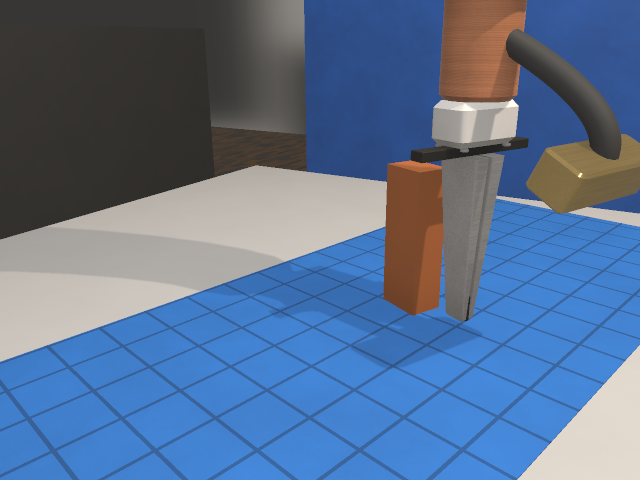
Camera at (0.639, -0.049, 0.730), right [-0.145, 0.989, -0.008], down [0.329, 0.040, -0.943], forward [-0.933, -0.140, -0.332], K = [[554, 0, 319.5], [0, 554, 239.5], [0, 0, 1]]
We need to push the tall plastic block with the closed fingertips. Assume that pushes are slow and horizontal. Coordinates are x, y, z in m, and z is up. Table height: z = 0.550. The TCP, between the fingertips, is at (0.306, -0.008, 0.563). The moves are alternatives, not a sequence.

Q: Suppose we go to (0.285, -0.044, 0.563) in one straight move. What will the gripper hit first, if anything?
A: The tall plastic block

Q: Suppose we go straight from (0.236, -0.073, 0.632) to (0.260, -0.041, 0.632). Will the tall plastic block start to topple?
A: Yes
